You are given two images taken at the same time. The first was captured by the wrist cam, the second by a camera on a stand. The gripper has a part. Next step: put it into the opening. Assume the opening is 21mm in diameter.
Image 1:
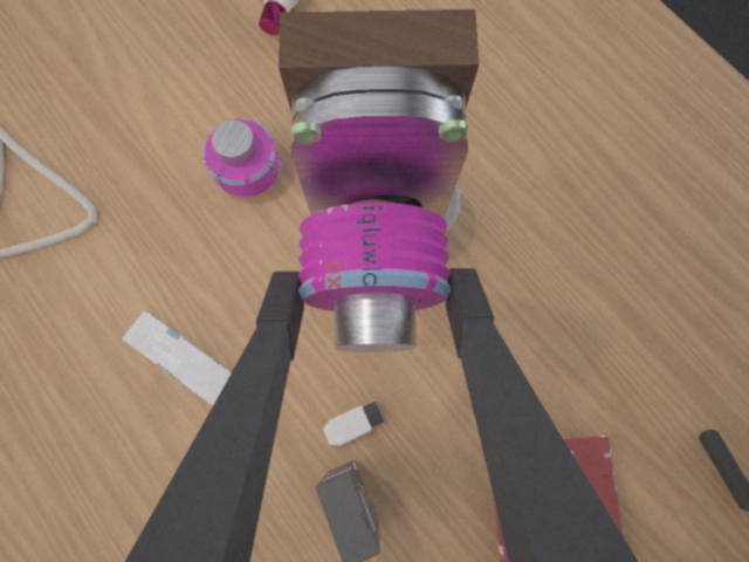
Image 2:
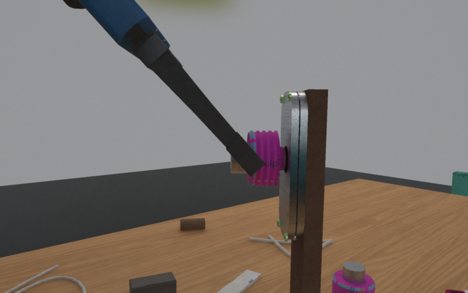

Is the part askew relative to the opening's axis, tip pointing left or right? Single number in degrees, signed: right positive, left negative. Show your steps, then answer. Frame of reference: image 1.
Tip at (373, 210)
30 mm back along its center line: (374, 301)
If it were straight, that would be at (374, 301)
The difference has a component of 0.0 px right
At about 3.2 px/mm, that's 0.0 / 3.2 = 0.0 mm
Its tail end leans asin(0.0 / 30) = 0° that way
=> 0
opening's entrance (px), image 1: (388, 208)
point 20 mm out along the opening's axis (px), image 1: (389, 267)
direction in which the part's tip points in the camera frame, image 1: [-0.02, -0.97, 0.23]
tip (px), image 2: (283, 158)
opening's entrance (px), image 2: (285, 159)
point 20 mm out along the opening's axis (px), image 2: (261, 159)
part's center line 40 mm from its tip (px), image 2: (236, 158)
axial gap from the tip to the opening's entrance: 0.9 mm
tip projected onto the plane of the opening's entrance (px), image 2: (284, 158)
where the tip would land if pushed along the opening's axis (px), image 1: (373, 208)
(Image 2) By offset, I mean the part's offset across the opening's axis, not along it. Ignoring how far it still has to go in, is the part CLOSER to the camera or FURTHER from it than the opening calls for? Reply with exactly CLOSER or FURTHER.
FURTHER
